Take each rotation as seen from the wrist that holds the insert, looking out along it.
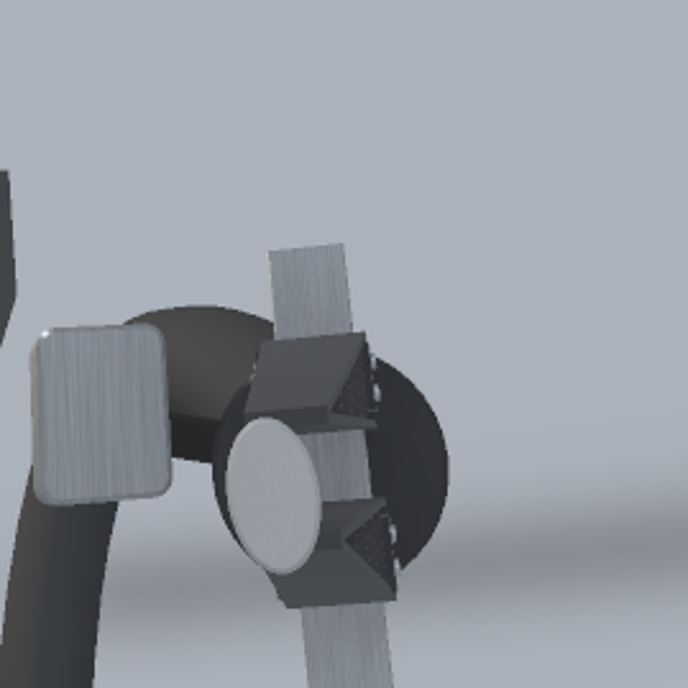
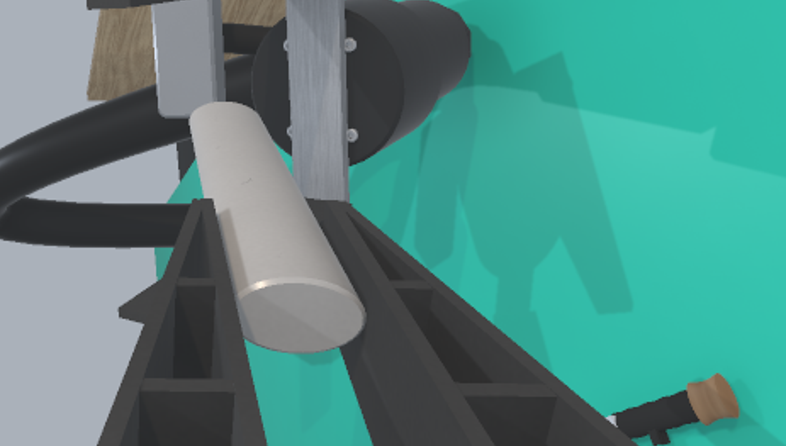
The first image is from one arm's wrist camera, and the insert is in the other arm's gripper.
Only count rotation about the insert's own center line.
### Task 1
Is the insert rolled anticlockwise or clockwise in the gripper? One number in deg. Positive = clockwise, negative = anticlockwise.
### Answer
4
